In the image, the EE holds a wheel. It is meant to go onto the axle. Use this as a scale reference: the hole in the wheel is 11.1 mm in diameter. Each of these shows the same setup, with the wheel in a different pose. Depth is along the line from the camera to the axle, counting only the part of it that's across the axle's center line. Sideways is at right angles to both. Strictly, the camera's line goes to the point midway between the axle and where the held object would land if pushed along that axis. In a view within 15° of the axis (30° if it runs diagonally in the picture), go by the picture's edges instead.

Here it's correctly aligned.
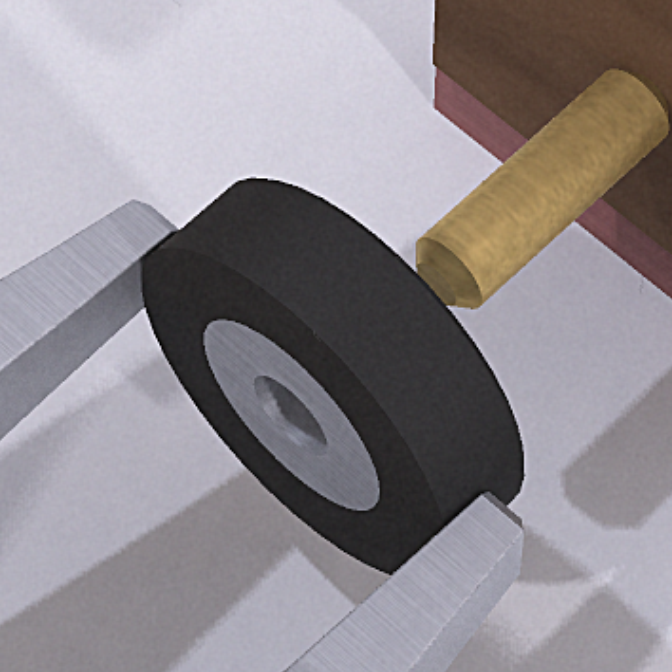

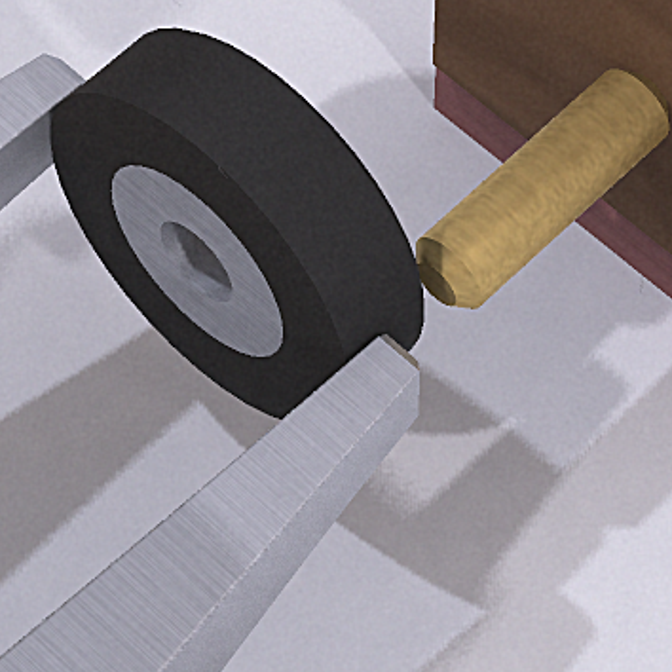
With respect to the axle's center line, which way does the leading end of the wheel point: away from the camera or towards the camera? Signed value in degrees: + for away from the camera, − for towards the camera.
2

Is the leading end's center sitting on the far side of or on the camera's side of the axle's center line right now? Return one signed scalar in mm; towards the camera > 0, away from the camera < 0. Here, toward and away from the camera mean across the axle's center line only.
-8.0

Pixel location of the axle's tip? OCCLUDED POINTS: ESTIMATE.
x=436, y=284

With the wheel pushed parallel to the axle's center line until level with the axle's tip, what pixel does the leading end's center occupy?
x=300, y=172

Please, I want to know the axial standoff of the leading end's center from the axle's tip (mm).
3.5

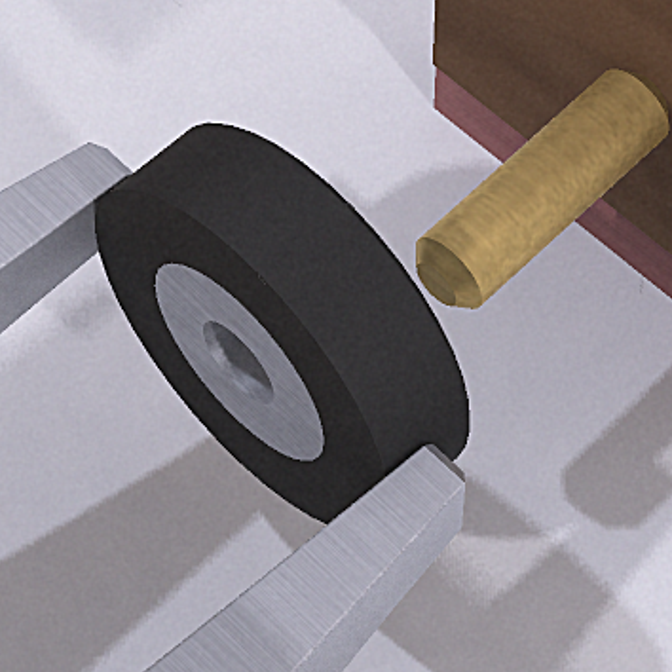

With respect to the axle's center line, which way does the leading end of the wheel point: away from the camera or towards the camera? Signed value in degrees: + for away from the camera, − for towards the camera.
0

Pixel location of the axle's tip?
x=436, y=284

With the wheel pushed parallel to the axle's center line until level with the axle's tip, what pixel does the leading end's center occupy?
x=392, y=231

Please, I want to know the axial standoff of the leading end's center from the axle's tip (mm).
10.5

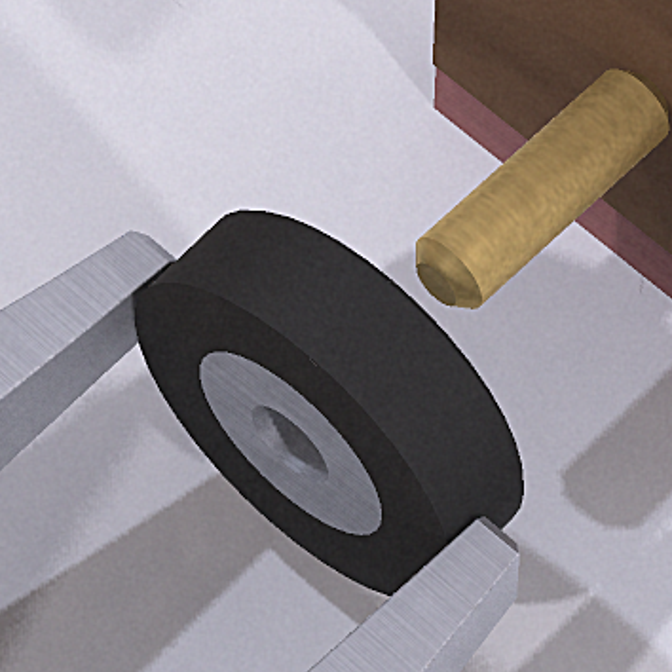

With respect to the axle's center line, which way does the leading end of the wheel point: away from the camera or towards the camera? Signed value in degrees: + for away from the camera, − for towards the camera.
1

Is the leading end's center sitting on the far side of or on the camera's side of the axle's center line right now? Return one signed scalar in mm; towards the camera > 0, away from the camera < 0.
-4.5

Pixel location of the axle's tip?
x=436, y=284

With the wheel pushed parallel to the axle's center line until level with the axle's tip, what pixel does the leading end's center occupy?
x=434, y=306

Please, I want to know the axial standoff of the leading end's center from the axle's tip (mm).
10.5

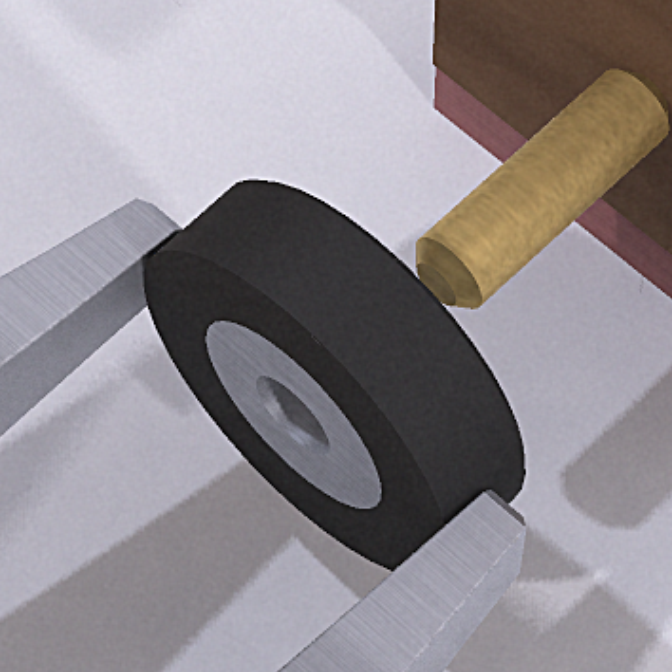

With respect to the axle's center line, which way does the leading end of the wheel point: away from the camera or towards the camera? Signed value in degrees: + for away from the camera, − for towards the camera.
-1

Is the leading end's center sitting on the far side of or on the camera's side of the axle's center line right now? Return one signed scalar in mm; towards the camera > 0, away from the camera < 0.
-1.4

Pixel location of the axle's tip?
x=436, y=284

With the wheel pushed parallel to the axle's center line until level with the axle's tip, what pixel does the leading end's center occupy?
x=432, y=288

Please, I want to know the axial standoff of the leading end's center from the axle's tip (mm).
9.0
